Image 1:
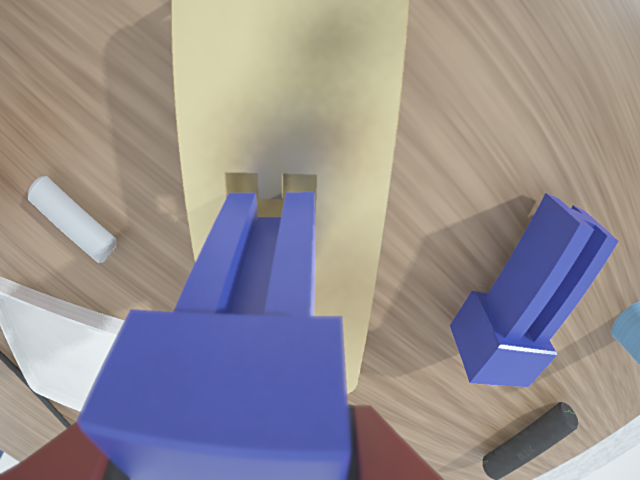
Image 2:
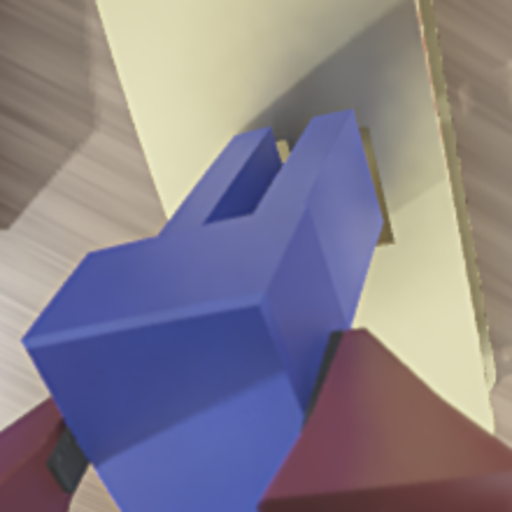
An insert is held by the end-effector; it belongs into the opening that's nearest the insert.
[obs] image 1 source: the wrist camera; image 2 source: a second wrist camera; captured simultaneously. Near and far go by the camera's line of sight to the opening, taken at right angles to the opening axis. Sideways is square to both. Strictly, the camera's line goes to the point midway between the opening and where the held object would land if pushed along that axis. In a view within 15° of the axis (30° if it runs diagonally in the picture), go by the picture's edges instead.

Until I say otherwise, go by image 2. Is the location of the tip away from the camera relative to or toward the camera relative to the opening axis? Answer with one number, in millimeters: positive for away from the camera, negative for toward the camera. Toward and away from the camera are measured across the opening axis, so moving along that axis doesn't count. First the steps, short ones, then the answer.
Image 2: tip at x=308, y=178, opening at x=318, y=196
Image 1: tip at x=273, y=229, opening at x=270, y=215
Let g be the gap along the axis, d the offset away from image 2's camera, and s the offset to the right in image 2
s ≈ -3.6 mm
In image 2 it looks -2.9 mm out along the axis: 0.48 g + 0.88 d + 0.02 s = -2.9
In image 1 it looks 4.4 mm out along the axis: 0.47 g - 0.83 d - 0.3 s = 4.4
Solving: g = 0.7 mm, d = -3.6 mm
Final answer: -3.6
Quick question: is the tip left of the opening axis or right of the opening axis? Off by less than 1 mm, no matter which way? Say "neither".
Left
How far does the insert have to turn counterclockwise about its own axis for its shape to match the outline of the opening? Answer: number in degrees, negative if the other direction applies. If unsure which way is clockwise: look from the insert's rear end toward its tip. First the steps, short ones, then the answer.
Across its tip, its midline runs from x=252, y=190 to x=368, y=166
Matched to the opening, that would run from x=251, y=188 to x=368, y=169
So it's rolled about 2° counterclockwise
Final answer: -2
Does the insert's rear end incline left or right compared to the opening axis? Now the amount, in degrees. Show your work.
Tip at x=308, y=178
50 mm back along its center line: x=246, y=300
If it were straight, that would be at x=252, y=306
The difference has a component of 7.3 px left
At about 5.84 px/mm, that's 7.3 / 5.84 = 1.2 mm
Its rear end leans asin(1.2 / 50) = 1° that way, so its tip points right
Final answer: Left, 1°
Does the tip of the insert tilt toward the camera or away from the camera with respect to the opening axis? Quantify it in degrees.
Away, 1°
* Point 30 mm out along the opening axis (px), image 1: x=256, y=269
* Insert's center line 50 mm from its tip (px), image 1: x=250, y=346
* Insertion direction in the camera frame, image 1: [0.01, -0.52, 0.86]
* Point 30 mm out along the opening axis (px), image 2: x=289, y=267
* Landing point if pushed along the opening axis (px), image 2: x=309, y=177
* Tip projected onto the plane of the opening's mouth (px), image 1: x=273, y=228
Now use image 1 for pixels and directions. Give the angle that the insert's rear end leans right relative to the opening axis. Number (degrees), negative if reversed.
1
